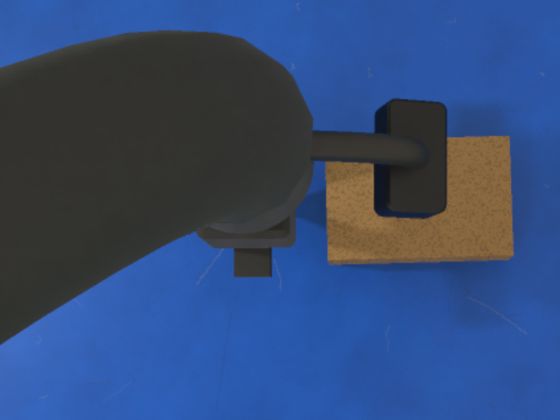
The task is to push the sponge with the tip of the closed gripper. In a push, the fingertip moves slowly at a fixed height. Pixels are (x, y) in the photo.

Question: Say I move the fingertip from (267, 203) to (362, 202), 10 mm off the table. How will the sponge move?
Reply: It slides along with almost no turn.
